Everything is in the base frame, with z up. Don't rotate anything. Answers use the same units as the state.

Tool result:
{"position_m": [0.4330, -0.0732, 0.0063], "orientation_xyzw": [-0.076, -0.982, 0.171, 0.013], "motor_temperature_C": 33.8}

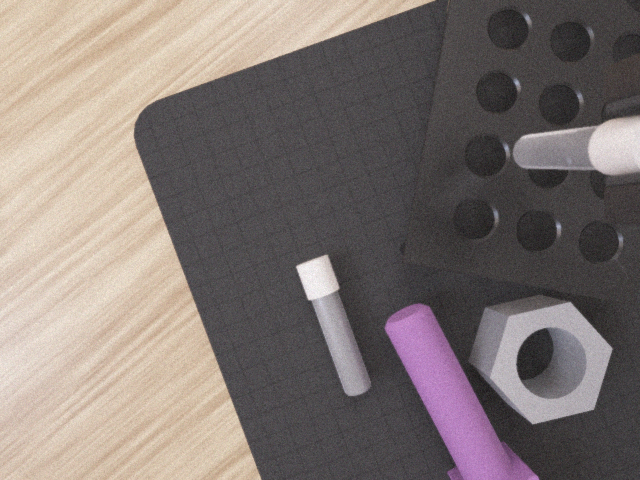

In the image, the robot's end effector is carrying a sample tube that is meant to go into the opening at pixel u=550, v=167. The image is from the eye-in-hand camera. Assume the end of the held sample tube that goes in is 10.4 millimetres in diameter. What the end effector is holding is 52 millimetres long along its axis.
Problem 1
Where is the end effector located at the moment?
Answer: [0.4330, -0.0732, 0.0063]
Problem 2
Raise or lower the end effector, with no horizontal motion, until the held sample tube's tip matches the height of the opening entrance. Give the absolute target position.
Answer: [0.4330, -0.0732, -0.0061]
